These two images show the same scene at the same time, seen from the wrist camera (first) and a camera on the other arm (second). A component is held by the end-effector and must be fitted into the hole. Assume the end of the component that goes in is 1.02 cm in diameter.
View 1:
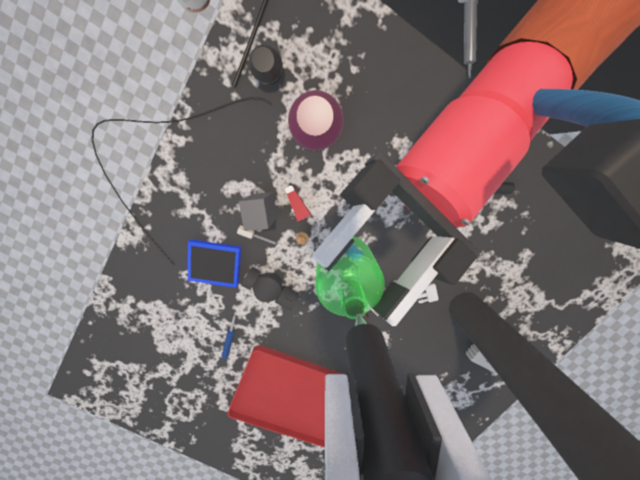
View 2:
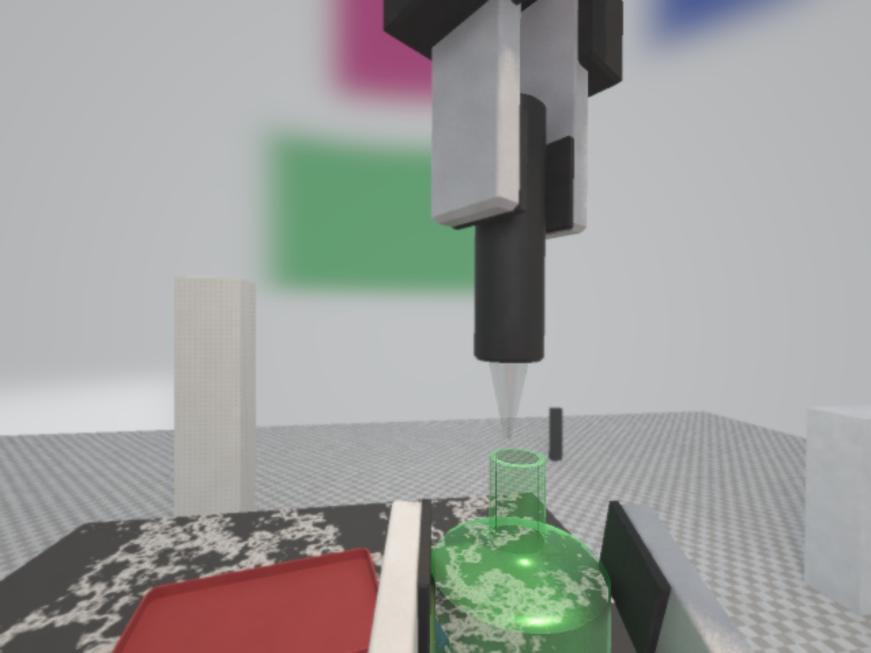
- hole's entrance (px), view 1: (354, 307)
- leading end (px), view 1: (358, 315)
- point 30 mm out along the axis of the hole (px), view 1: (362, 343)
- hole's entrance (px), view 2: (517, 456)
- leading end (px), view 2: (507, 437)
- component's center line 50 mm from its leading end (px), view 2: (509, 241)
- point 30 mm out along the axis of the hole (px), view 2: (518, 338)
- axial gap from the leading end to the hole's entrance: 0.0048 m
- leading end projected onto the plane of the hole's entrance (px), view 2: (507, 456)
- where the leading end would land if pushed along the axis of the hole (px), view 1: (357, 310)

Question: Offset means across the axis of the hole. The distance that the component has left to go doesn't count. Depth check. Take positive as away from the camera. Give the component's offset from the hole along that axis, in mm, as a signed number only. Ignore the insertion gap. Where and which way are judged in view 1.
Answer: +2.1

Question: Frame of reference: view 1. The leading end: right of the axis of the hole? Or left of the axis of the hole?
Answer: right

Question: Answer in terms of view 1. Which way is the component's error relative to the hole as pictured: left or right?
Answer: Right
